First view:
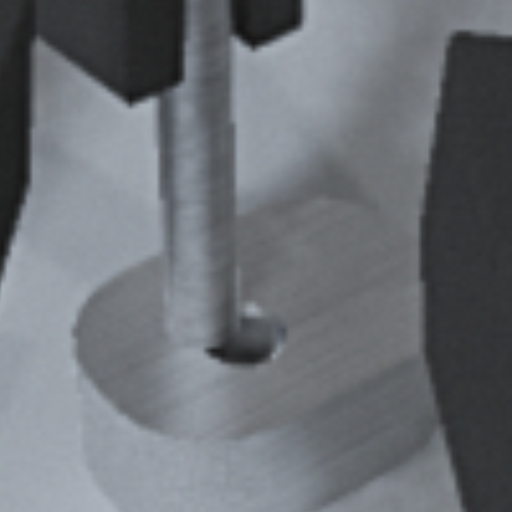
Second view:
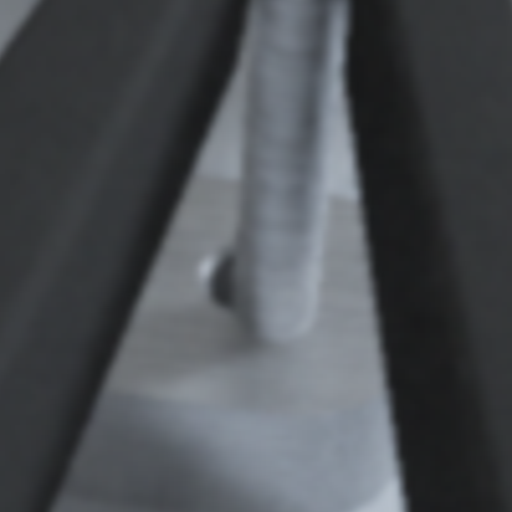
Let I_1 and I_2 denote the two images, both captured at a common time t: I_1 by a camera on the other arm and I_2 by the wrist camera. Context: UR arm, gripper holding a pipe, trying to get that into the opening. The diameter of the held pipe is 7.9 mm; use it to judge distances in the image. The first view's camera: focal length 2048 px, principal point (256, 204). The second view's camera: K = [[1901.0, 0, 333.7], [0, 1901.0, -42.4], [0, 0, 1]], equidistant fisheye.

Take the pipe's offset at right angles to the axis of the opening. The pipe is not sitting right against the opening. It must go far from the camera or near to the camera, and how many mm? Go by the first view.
Near to the camera, by 1.7 mm.
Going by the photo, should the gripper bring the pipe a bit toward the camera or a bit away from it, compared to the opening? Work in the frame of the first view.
A bit toward the camera, 1.7 mm.
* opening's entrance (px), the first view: (242, 335)
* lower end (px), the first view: (202, 324)
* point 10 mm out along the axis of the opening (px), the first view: (241, 267)
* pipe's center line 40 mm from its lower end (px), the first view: (192, 29)
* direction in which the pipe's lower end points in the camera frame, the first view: [0.01, 0.76, 0.65]
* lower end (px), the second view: (273, 309)
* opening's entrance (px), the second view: (250, 277)
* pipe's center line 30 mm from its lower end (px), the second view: (294, 66)
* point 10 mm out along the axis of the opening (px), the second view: (255, 203)
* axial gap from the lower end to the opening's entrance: 0.2 mm
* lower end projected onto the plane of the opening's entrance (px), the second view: (273, 310)
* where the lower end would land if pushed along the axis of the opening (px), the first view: (202, 325)
